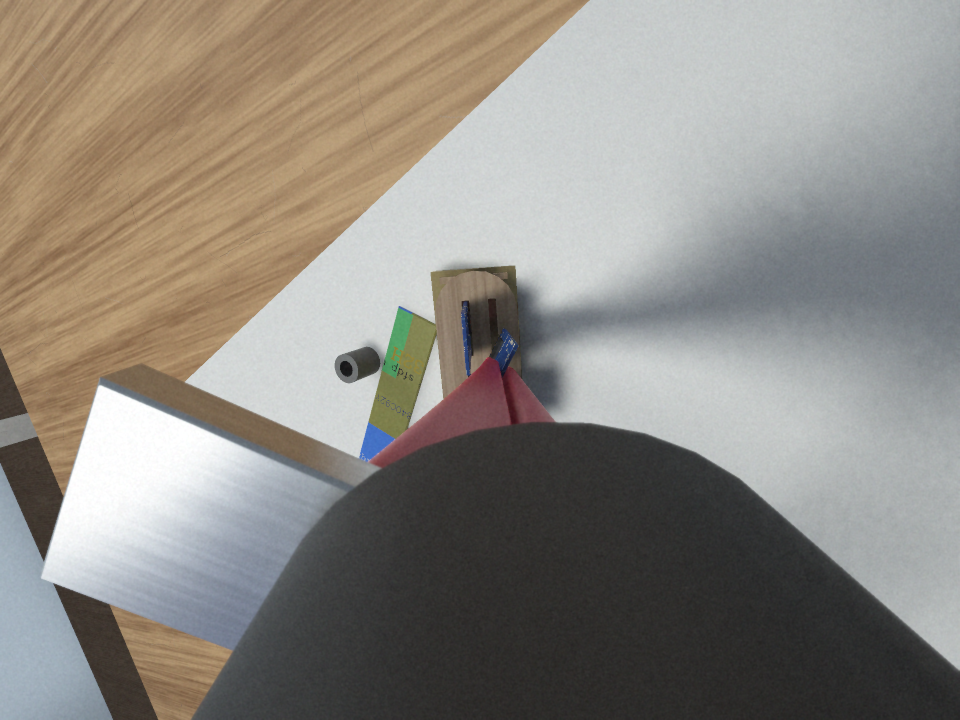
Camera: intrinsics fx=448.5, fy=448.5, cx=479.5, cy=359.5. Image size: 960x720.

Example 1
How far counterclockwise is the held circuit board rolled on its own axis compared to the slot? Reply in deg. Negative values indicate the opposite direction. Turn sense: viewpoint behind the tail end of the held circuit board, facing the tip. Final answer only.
-31

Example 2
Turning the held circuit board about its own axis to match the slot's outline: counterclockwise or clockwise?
Counterclockwise

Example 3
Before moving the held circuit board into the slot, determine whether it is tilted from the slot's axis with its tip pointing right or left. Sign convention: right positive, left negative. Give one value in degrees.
-2

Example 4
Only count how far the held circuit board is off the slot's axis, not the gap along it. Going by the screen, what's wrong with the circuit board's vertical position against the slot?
It's low

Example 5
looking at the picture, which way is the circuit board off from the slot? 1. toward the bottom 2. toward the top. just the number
1
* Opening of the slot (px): (493, 326)
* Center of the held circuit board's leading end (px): (492, 353)
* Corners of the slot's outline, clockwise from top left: (487, 298), (495, 298), (499, 354), (492, 354)
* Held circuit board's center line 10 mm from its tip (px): (493, 357)
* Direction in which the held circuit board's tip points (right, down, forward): [-0.04, -0.19, 0.98]

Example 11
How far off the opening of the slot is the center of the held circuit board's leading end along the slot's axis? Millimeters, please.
Can't tell exactly from nearly end-on: roughly 9 to 31 mm. A look from the side would settle it.
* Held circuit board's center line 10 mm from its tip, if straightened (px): (493, 358)
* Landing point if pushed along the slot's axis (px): (491, 347)
